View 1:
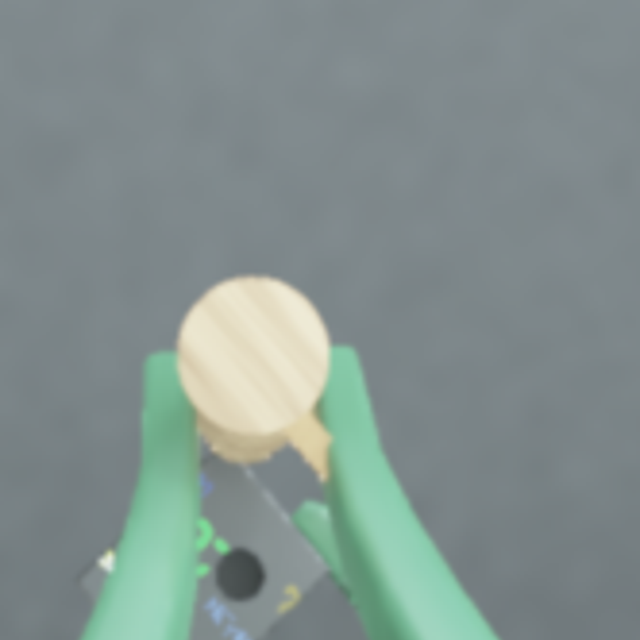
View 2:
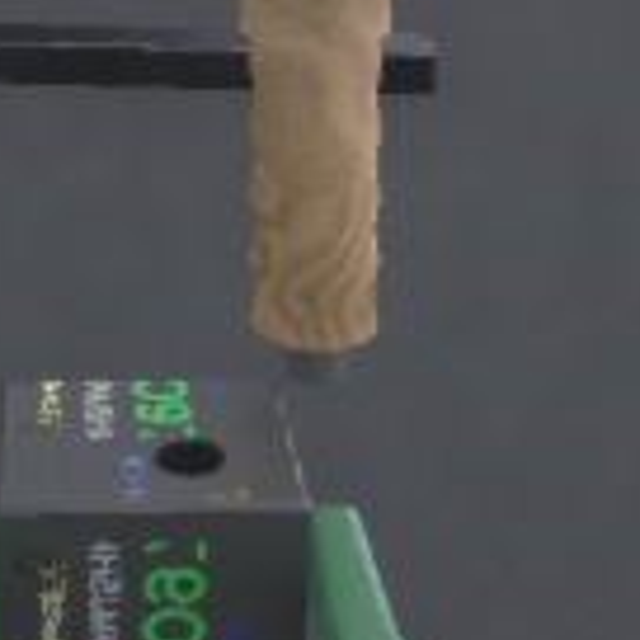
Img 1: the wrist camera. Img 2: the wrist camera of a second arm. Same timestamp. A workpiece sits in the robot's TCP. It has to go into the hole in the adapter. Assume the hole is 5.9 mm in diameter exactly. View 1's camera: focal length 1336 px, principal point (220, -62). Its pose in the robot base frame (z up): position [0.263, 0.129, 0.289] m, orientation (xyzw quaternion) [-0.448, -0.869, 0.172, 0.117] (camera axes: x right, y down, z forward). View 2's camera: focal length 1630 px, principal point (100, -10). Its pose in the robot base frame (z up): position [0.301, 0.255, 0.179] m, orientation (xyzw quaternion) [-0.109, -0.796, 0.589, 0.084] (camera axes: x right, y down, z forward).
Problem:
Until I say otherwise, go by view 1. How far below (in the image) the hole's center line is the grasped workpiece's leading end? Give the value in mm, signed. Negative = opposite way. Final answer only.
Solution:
-18.6
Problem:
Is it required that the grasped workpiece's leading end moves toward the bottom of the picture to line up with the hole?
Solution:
Yes
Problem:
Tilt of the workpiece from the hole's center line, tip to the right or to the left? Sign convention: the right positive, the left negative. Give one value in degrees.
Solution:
+2
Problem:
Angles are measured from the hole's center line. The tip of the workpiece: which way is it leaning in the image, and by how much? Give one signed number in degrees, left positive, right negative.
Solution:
-2°
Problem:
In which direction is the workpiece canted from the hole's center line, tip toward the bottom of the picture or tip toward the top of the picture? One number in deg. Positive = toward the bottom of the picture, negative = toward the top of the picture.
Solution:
-1
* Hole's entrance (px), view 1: (240, 575)
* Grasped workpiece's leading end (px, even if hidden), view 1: (244, 419)
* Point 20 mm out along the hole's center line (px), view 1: (247, 576)
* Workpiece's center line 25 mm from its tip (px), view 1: (247, 401)
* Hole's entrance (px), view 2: (189, 456)
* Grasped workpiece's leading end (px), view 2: (314, 372)
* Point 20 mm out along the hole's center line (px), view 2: (192, 236)
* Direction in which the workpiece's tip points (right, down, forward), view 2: [0.03, 0.97, 0.25]
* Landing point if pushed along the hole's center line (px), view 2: (314, 374)
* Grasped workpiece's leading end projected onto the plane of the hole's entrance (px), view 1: (244, 419)
